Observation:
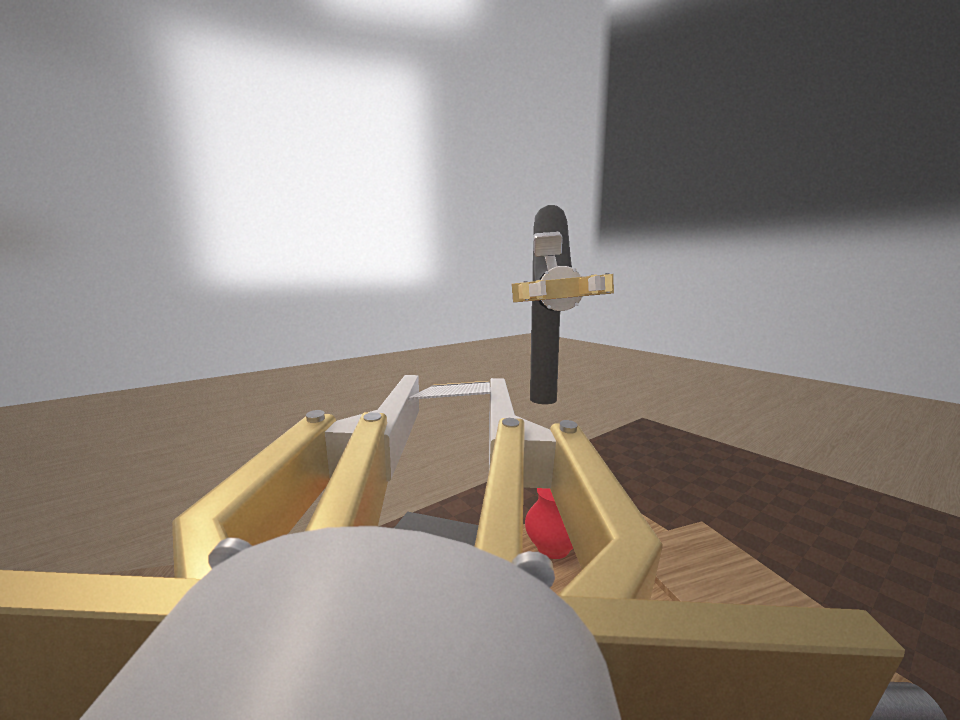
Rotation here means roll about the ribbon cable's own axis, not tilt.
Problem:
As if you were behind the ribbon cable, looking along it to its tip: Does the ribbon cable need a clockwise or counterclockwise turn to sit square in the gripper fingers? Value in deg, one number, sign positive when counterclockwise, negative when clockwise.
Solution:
-6

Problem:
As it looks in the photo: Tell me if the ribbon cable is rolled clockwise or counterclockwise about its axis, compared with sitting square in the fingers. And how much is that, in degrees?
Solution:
6° counterclockwise
